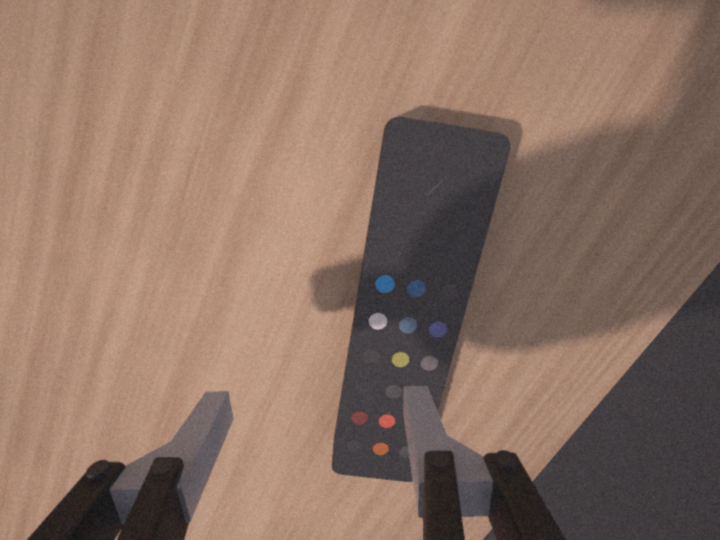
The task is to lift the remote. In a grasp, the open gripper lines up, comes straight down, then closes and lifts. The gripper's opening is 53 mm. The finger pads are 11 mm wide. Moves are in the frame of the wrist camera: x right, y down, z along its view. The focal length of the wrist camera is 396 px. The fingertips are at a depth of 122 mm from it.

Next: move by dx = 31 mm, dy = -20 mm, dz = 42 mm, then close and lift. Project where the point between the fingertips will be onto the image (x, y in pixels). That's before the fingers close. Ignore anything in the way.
(402, 321)

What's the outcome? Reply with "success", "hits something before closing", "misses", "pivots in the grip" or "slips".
success
